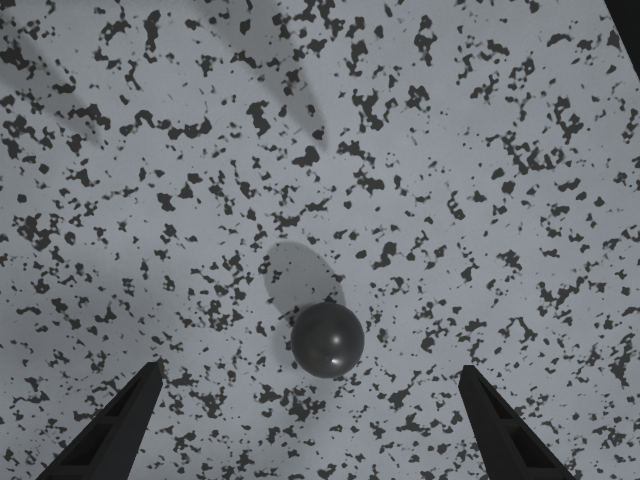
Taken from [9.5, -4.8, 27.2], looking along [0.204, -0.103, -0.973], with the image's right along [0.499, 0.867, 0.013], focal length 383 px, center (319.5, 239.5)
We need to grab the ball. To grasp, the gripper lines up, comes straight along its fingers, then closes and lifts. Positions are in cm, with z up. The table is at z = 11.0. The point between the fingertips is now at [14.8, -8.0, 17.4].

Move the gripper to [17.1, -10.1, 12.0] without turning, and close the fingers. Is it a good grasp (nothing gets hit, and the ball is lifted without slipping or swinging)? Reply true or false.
false
